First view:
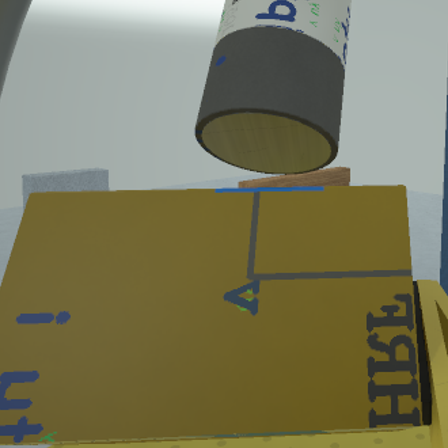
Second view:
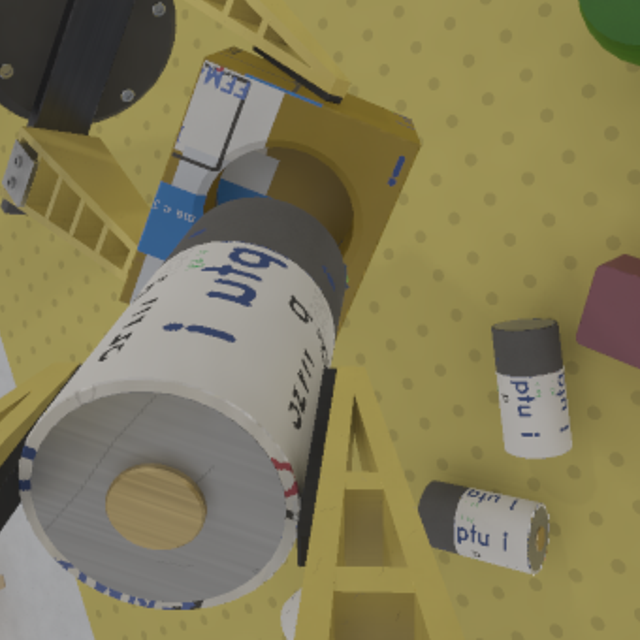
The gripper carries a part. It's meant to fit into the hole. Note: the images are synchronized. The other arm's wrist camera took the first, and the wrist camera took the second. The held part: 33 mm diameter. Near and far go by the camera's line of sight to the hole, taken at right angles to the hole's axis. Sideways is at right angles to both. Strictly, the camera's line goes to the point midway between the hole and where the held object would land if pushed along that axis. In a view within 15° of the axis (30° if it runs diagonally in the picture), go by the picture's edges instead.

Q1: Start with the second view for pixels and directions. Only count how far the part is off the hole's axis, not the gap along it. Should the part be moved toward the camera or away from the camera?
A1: toward the camera

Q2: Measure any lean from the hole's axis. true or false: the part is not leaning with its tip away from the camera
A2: true

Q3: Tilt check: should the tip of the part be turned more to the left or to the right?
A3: left

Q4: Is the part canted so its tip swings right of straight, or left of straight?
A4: Right
